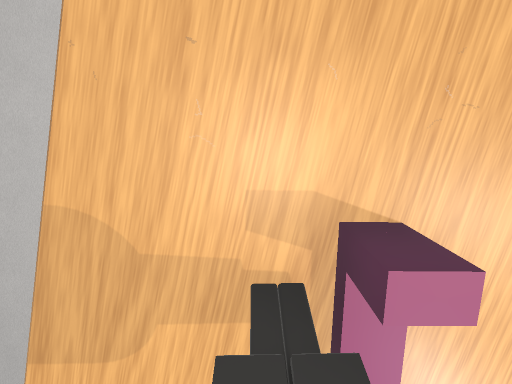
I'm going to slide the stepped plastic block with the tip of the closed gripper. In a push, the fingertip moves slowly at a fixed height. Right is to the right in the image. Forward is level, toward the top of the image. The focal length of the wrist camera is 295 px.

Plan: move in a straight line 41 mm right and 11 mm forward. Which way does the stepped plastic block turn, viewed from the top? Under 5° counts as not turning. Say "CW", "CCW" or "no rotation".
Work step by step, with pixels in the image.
The push goes from (277, 302) to (366, 280).
In the image, it goes mostly right.
The center of mass is at (380, 295). Projected to the push's height, it's at (369, 281).
The push's line passes through the center of mass.
Pushing right, through the center of mass, slides it with almost no turn.
Answer: no rotation
